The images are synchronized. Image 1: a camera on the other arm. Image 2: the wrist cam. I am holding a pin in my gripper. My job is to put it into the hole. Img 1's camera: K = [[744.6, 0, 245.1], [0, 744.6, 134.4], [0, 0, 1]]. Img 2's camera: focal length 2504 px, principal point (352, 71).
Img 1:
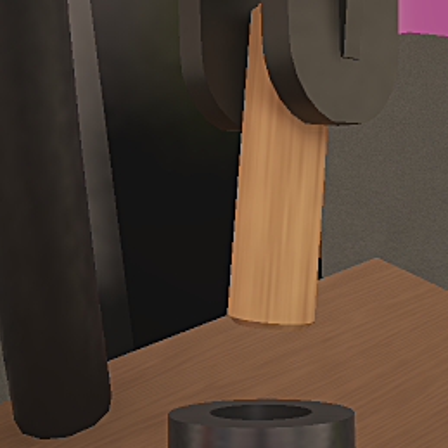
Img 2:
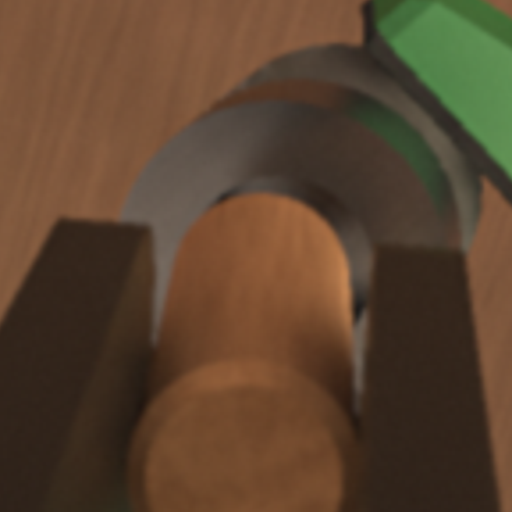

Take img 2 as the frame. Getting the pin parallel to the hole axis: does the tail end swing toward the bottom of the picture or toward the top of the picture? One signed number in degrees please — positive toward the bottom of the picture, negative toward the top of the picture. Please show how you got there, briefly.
Tip at (260, 277)
30 mm back along its center line: (249, 409)
If it were straight, that would be at (169, 397)
The difference has a component of 10.9 px toward the bottom of the picture
At about 18.72 px/mm, that's 10.9 / 18.72 = 0.6 mm
Its tail end leans asin(0.6 / 30) = 1° that way, so its tip points toward the top of the picture
Answer: -1
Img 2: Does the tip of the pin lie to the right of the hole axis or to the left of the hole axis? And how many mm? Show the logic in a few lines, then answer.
Tip at (260, 277), hole at (279, 269)
Gap along the axis ≈ 10.6 mm
Pushed straight in, it lands at (284, 245)
Its miss has a component of 5.3 px to the right
Scale that way ≈ 14.46 px/mm
Offset = 5.3 / 14.46 = 0.4 mm
Answer: right, 0.4 mm
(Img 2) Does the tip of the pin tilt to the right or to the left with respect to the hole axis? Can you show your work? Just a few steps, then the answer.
Tip at (260, 277)
30 mm back along its center line: (249, 409)
If it were straight, that would be at (169, 397)
The difference has a component of 78.8 px to the right
At about 18.81 px/mm, that's 78.8 / 18.81 = 4.2 mm
Its tail end leans asin(4.2 / 30) = 8° that way, so its tip points to the left
Answer: left
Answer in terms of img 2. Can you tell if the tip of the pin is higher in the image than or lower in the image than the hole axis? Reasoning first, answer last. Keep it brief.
Tip at (260, 277), hole at (279, 269)
Gap along the axis ≈ 10.6 mm
Pushed straight in, it lands at (284, 245)
Its miss has a component of 24.6 px toward the top of the picture
Scale that way ≈ 14.45 px/mm
Offset = 24.6 / 14.45 = 1.7 mm
Answer: higher
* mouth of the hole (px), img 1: (260, 411)
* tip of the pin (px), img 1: (270, 324)
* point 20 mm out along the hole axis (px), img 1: (258, 250)
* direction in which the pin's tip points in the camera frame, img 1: [-0.08, 0.99, -0.10]
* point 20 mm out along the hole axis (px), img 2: (229, 337)
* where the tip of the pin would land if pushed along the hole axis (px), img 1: (271, 410)
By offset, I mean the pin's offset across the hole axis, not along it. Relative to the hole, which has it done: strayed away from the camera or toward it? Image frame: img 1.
away
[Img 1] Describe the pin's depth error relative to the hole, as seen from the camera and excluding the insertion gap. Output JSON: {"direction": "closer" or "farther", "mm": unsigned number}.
{"direction": "farther", "mm": 1.0}
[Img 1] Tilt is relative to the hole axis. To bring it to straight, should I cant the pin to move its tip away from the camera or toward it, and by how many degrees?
Tip toward the camera, 6°
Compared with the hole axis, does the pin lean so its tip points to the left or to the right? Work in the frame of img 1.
left
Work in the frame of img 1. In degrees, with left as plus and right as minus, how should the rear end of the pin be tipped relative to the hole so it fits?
+5°
